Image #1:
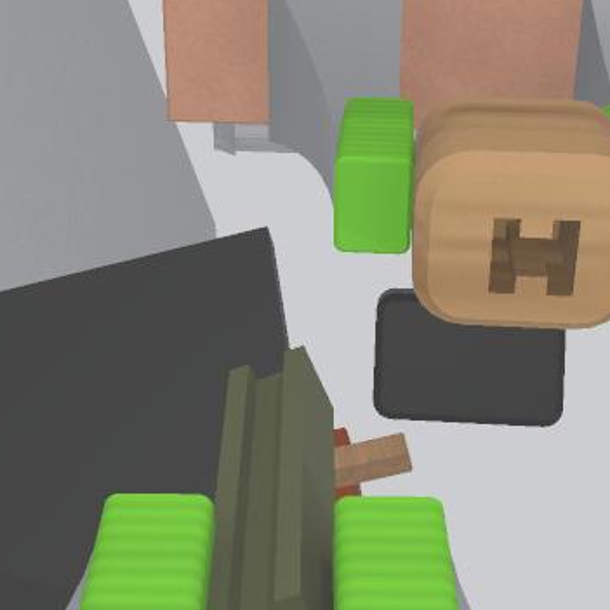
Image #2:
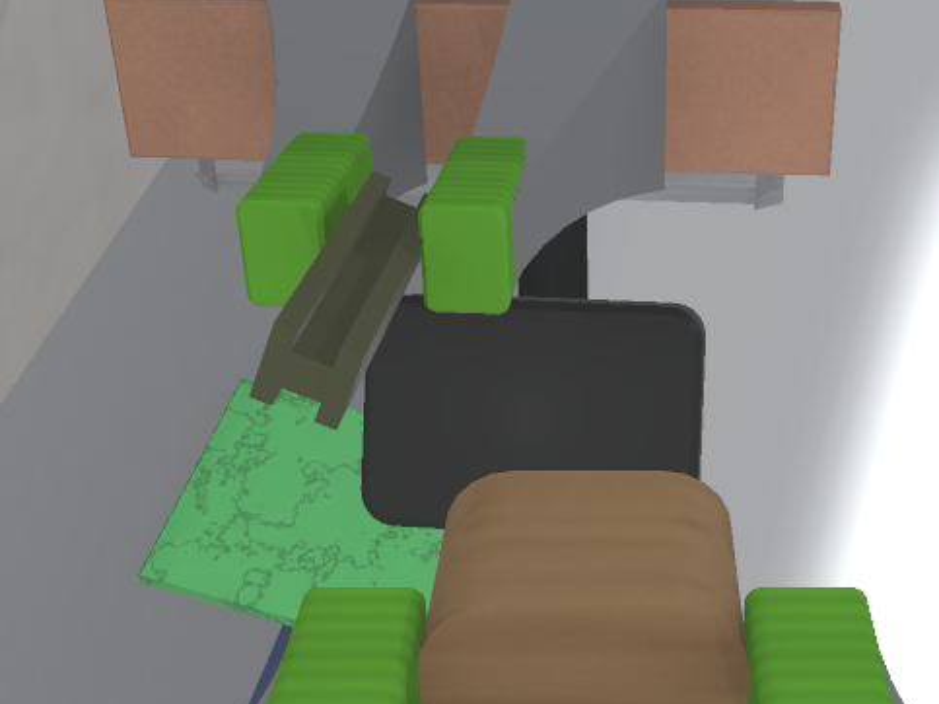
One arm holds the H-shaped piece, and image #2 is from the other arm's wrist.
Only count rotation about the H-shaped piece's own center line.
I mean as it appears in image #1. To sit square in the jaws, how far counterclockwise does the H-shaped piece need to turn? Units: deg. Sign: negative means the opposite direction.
-22

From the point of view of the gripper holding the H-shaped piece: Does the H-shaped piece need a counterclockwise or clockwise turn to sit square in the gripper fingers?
Clockwise

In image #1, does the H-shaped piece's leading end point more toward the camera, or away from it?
Away
